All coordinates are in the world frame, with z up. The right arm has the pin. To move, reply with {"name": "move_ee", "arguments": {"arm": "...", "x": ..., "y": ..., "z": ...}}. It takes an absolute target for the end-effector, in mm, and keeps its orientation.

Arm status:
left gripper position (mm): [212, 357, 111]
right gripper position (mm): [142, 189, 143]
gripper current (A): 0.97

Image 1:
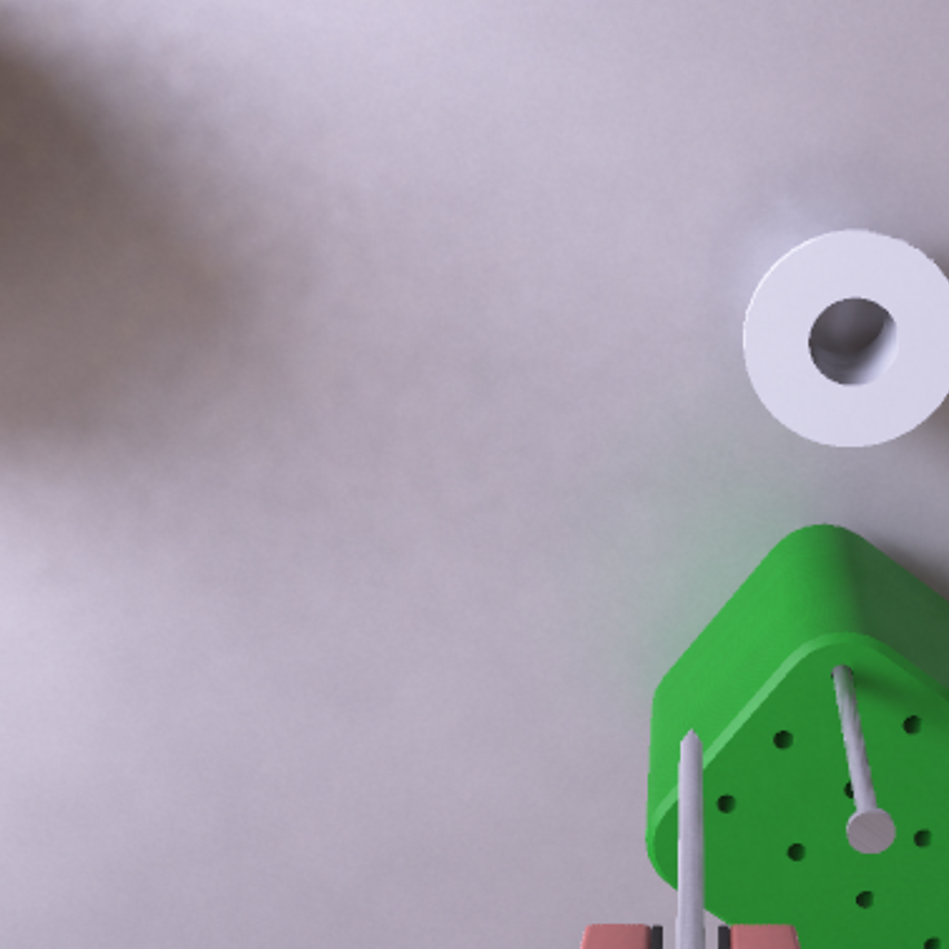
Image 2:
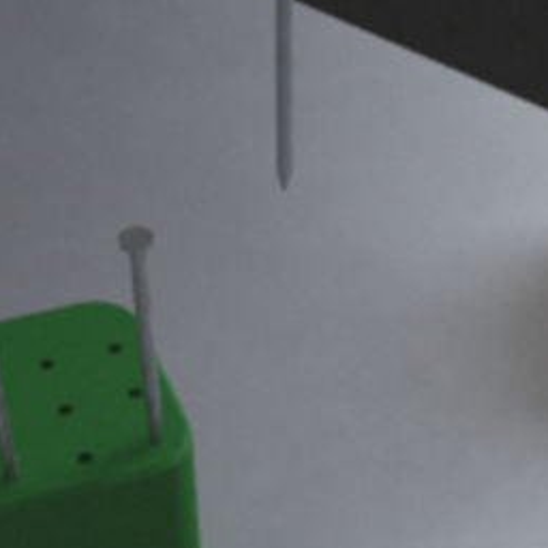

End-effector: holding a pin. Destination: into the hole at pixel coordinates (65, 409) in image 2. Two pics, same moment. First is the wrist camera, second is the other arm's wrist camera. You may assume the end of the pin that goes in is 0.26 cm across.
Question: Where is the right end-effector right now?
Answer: [142, 189, 143]
